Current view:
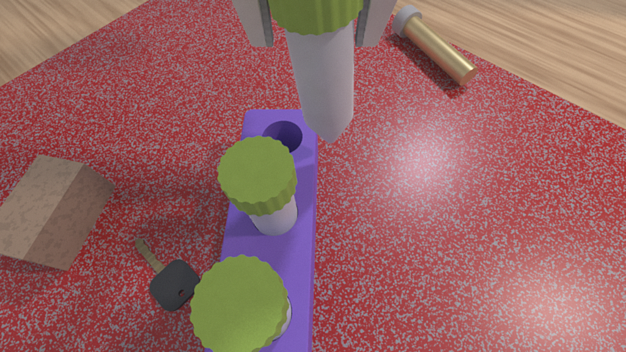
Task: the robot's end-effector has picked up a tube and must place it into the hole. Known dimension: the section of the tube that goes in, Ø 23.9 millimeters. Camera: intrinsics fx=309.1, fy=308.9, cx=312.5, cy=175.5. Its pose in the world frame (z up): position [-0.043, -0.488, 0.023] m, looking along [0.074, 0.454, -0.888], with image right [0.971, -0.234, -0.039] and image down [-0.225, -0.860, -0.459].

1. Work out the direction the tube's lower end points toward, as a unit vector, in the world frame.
[0.07, -0.02, -1.00]
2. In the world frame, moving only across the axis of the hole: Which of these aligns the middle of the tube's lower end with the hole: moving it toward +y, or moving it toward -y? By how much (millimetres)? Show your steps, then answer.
Move to the right ≈ -27.2 mm, along [0.99, -0.13, 0.00]
Move away from the viewer ≈ 14.7 mm, along [0.13, 0.99, 0.00]
y: -27.2 × -0.13 + 14.7 × 0.99 = 18.1 mm
So: +y, 18.1 mm
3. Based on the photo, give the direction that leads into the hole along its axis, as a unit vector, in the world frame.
[0.00, 0.00, -1.00]
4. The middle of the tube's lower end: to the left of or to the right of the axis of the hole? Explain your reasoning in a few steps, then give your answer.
Lower end at (330, 138), hole at (282, 137)
Gap along the axis ≈ 14.9 mm
Pushed straight in, it lands at (330, 153)
Its miss has a component of 46.3 px to the right
Scale that way ≈ 1.7 px/mm
Offset = 46.3 / 1.7 = 27.2 mm
So: Right
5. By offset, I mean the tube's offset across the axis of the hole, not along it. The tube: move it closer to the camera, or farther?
Farther
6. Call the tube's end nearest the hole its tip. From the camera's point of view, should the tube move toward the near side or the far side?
Toward the far side.
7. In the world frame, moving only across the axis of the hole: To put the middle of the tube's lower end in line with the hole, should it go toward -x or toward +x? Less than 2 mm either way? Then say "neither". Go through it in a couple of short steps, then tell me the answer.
Move to the right ≈ -27.2 mm, along [0.99, -0.13, 0.00]
Move away from the viewer ≈ 14.7 mm, along [0.13, 0.99, 0.00]
x: -27.2 × 0.99 + 14.7 × 0.13 = -25.0 mm
So: -x
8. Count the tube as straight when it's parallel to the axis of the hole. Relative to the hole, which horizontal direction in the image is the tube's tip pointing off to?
Right
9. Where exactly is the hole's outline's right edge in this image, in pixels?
(302, 135)
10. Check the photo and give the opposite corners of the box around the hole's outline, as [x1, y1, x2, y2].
[261, 120, 302, 154]
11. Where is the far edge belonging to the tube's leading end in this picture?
(330, 134)
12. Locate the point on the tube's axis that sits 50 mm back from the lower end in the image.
(323, 66)
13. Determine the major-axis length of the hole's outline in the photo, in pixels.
41 px
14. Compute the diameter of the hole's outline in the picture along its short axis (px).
34 px
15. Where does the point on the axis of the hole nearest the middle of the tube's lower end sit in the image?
(278, 121)
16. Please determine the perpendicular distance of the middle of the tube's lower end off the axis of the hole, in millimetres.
30.9 mm
